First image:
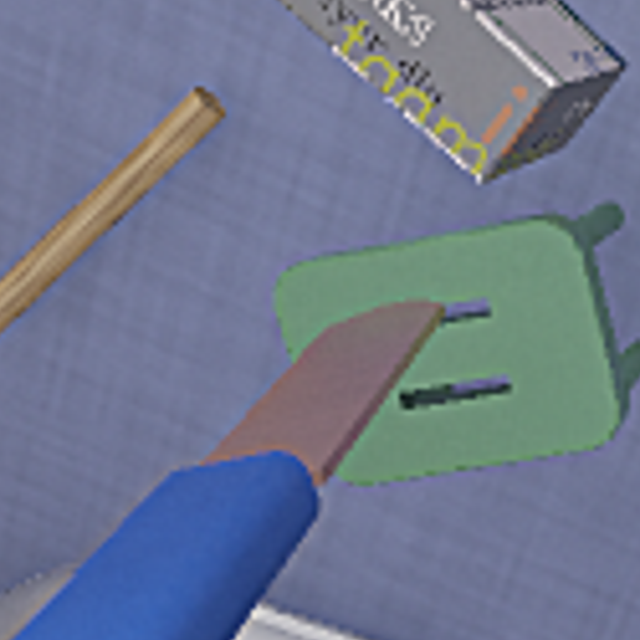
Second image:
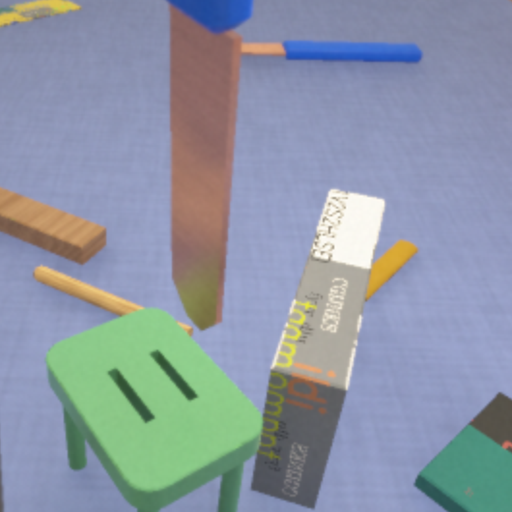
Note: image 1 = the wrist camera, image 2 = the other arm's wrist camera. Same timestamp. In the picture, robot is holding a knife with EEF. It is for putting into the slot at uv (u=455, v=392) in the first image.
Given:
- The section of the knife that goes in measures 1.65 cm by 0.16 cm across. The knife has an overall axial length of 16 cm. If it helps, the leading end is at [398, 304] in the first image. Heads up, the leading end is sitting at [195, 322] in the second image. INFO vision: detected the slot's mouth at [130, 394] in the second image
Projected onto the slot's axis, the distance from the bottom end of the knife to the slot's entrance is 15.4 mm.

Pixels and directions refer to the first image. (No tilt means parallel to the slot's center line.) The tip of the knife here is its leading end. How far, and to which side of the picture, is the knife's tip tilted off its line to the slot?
6° to the left

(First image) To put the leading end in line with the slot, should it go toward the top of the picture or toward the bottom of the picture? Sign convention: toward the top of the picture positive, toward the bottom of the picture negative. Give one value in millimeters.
-15.9

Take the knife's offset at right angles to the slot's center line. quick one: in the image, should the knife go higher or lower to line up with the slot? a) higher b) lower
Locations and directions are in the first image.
b

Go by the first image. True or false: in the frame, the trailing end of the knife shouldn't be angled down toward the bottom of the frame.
True
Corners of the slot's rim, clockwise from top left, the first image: [398, 393], [507, 374], [512, 391], [403, 410]
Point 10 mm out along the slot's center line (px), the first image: [434, 408]
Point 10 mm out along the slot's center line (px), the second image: [130, 363]
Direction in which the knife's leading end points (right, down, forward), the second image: [-0.01, 0.71, 0.71]
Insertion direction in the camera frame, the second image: [-0.05, 0.79, 0.61]
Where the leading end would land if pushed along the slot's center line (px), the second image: [191, 370]
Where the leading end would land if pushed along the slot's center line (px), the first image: [433, 284]

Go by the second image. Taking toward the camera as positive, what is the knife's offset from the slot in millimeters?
-7.6 mm

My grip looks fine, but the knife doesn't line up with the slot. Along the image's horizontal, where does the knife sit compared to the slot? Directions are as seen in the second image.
To the right of it.

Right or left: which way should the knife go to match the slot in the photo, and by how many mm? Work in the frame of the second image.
Left, 14.0 mm
